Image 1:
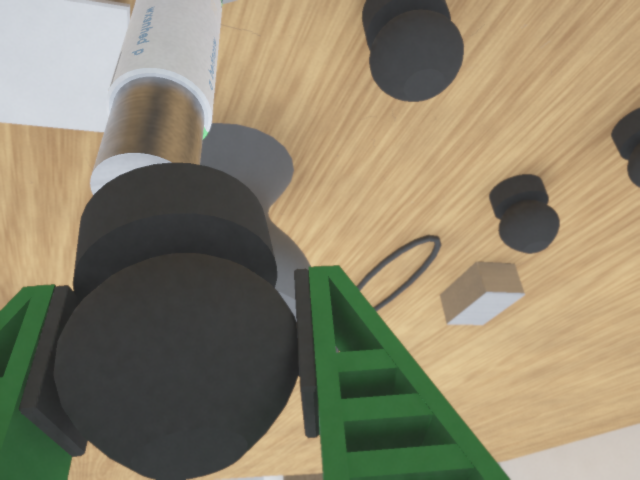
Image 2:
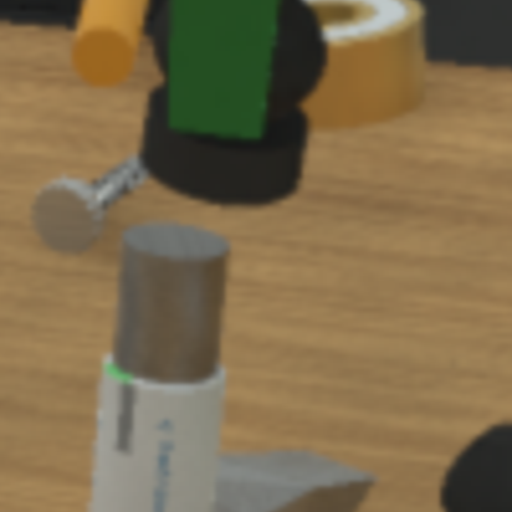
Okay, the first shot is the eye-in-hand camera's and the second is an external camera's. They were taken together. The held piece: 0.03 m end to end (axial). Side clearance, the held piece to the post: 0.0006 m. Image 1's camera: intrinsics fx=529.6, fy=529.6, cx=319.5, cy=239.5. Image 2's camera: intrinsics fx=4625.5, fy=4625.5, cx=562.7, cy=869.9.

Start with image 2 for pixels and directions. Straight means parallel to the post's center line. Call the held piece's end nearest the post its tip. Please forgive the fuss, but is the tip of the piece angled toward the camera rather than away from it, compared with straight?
No
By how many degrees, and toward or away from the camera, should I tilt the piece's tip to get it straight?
9 degrees, toward the camera.
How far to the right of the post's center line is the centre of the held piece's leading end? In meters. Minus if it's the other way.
0.005
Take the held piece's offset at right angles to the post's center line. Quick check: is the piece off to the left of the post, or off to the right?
It's off to the right.
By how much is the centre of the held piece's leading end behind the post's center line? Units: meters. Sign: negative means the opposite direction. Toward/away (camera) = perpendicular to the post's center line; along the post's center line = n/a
-0.008
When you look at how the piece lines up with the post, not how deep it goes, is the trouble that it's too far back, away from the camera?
No
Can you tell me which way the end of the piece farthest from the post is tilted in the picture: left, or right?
Right
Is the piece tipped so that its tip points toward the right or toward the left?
Its tip points toward the left.
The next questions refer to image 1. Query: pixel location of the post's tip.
(144, 191)
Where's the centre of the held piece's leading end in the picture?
(177, 233)
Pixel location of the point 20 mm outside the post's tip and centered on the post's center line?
(123, 299)
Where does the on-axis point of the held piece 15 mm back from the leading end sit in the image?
(183, 326)
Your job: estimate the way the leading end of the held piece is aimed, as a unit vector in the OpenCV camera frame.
[-0.23, -0.70, 0.68]
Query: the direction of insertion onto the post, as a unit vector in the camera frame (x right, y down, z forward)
[-0.07, -0.77, 0.64]
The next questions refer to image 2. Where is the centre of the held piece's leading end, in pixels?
(219, 169)
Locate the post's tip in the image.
(176, 240)
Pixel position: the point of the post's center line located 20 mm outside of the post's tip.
(188, 109)
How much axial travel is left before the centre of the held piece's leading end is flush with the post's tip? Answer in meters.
0.014 m
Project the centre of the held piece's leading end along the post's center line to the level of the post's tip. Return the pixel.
(210, 261)
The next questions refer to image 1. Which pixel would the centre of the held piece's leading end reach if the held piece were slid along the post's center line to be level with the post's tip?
(186, 161)
